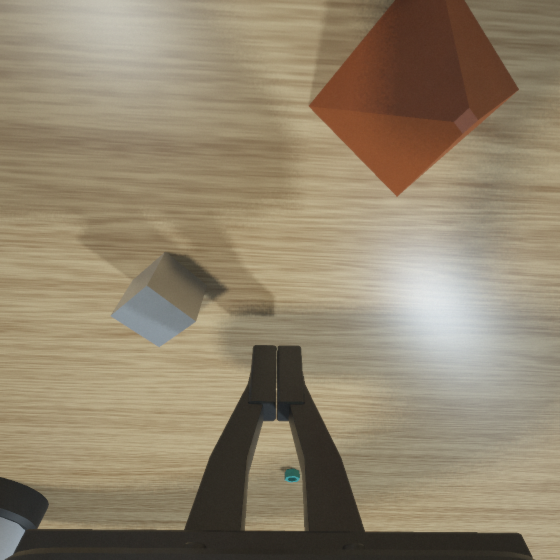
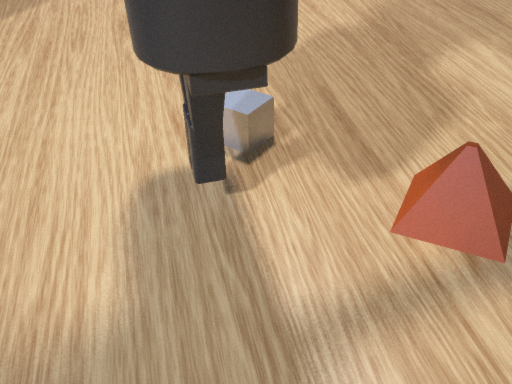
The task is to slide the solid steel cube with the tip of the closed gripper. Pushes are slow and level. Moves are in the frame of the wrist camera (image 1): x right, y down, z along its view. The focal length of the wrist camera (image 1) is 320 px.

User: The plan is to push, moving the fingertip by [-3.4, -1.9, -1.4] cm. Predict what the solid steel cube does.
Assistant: It slides, and turns counterclockwise by about 20° (seen from above).

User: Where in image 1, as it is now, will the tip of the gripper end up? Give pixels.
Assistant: [184, 311]

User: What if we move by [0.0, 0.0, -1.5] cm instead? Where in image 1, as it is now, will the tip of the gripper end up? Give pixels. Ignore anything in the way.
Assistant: [276, 364]

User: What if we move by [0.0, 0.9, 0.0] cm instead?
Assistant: [276, 376]

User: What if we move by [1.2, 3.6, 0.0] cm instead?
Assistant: [306, 441]
